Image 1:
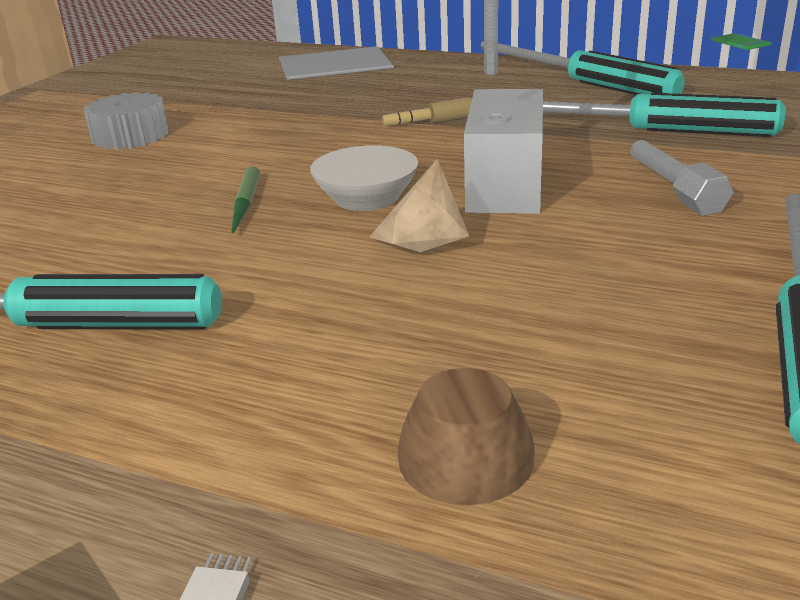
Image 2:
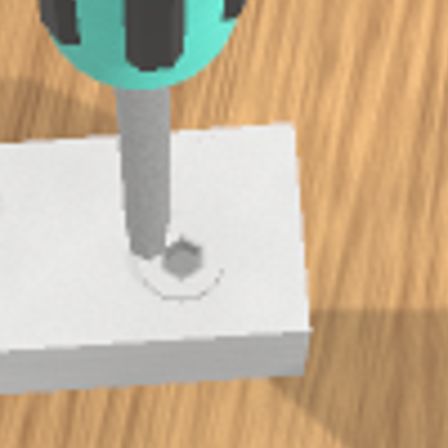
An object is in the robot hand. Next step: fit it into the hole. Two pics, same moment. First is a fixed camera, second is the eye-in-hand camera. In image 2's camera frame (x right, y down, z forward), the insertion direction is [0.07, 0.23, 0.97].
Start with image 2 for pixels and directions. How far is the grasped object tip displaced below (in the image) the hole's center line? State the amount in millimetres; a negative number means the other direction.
2
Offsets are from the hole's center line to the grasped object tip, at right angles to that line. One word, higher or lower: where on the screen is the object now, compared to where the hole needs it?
lower
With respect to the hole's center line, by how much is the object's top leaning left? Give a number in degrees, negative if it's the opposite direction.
-3
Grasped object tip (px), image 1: (491, 73)
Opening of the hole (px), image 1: (495, 115)
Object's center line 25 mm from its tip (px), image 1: (491, 17)
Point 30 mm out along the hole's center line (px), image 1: (495, 50)
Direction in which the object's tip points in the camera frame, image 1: [0.05, 0.83, 0.56]
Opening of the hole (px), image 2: (181, 256)
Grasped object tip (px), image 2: (147, 241)
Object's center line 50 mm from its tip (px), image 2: (144, 127)
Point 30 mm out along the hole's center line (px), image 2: (172, 202)
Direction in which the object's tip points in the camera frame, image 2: [0.01, 0.24, 0.97]
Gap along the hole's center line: 18 mm
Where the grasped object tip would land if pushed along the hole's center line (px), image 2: (155, 272)
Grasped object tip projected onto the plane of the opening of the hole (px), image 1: (491, 112)
